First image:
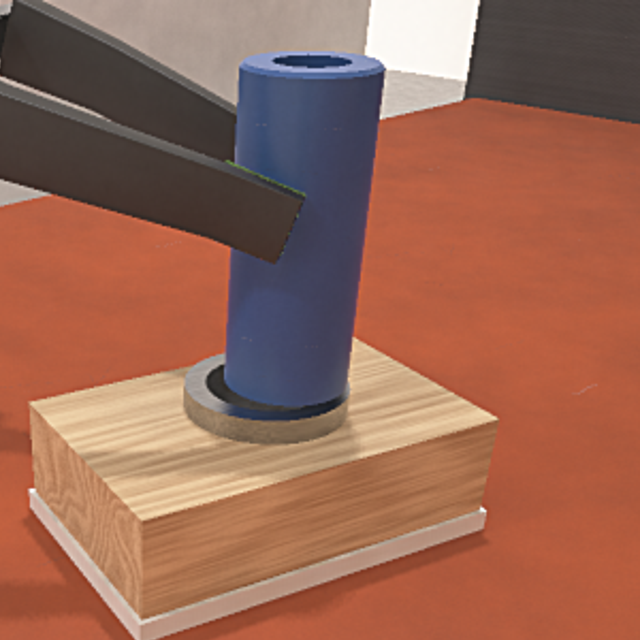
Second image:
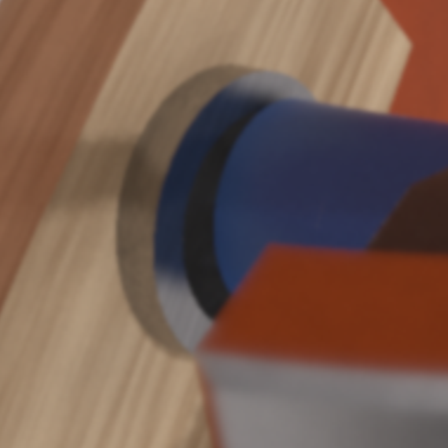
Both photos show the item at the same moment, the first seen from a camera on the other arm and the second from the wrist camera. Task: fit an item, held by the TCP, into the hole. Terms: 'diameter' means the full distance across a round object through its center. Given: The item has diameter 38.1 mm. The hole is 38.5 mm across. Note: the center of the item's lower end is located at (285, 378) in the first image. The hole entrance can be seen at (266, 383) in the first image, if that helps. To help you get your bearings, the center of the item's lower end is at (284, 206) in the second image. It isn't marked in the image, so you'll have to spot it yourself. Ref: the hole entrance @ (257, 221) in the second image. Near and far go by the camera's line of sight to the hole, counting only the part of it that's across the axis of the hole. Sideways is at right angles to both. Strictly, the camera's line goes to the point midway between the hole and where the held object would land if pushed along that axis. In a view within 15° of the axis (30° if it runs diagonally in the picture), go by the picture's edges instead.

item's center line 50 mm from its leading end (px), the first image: (298, 218)
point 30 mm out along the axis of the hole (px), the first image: (273, 291)
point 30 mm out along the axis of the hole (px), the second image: (416, 259)
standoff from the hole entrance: 2 mm
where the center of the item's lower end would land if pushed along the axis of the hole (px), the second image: (275, 204)
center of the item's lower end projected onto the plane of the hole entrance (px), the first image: (284, 384)
